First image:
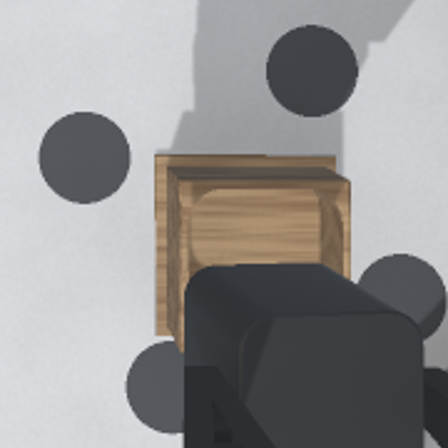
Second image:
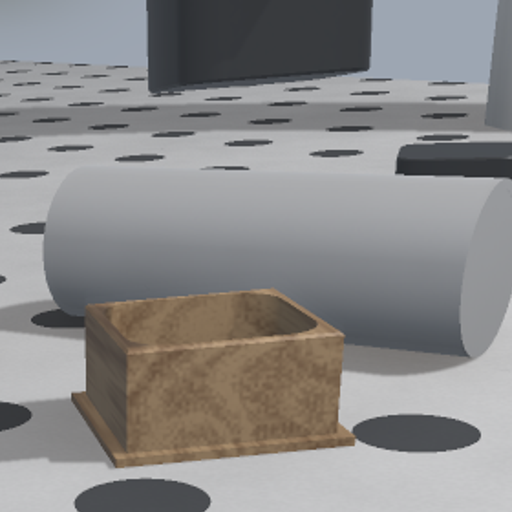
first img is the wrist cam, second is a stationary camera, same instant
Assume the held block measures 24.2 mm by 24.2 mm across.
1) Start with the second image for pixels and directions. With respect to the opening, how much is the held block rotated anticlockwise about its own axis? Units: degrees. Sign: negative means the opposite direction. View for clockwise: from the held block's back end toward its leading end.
0.0
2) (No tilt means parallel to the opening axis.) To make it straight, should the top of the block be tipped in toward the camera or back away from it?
It should be tipped 6.3 degrees in toward the camera.
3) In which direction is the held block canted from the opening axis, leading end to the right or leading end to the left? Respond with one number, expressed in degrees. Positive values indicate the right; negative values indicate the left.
2.0
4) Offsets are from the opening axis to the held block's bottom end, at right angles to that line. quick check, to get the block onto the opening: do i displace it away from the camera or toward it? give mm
away from the camera, 7.7 mm
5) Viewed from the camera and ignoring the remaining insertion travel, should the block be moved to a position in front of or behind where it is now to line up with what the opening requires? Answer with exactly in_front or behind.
behind
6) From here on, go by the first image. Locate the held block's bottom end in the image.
(263, 345)
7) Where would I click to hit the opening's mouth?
(266, 266)
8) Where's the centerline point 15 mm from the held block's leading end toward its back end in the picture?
(305, 384)
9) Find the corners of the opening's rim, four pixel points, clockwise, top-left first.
(188, 188), (343, 189), (344, 344), (188, 344)
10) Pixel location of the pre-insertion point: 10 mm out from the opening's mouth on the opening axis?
(281, 282)
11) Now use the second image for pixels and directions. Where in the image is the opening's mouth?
(206, 317)
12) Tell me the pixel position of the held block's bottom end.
(254, 82)
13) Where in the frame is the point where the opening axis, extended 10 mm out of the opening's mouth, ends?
(208, 246)
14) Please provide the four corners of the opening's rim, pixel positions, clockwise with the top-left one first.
(95, 305), (269, 290), (330, 330), (134, 348)
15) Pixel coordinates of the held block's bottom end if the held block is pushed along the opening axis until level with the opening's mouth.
(244, 329)
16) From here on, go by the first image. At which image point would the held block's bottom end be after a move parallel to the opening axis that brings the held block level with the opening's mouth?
(215, 283)
